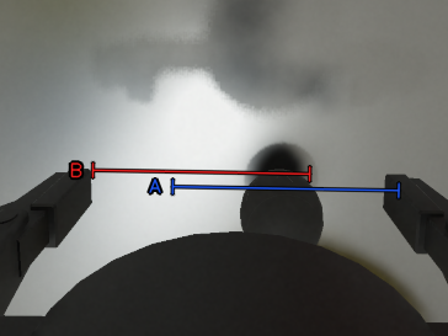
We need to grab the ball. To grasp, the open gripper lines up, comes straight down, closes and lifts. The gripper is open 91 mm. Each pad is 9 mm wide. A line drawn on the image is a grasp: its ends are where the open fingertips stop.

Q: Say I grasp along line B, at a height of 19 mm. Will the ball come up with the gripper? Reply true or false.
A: false
